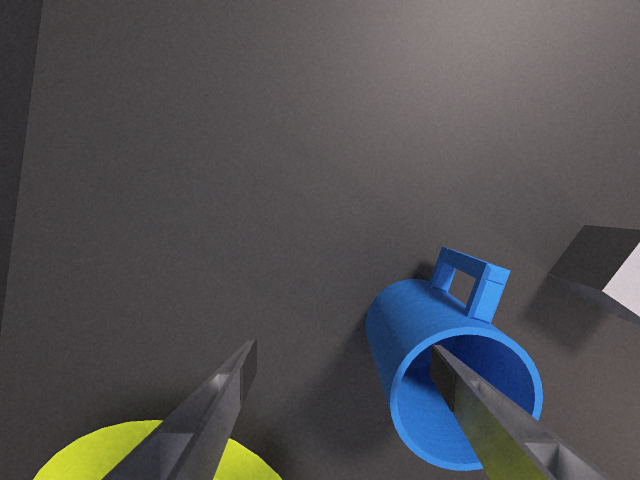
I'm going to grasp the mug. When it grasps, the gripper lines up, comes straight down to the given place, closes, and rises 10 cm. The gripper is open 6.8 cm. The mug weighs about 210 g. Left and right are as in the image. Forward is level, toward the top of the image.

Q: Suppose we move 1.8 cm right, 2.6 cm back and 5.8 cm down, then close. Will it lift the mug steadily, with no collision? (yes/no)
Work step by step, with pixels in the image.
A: Open fingertips: [309, 356] and [430, 359]
Their height above the table: 6.3 cm
Way in: clear.
The fingers overlap it by 3.7 cm from their tips.
Width at the pads: 0.4 cm
Once gripped, the pads press on it head-on.
Weight: about 210 g
Center of mass: [433, 340], 3.5 cm horizontally from the middle of where it's gripped
The pads can hold that.
Answer: yes
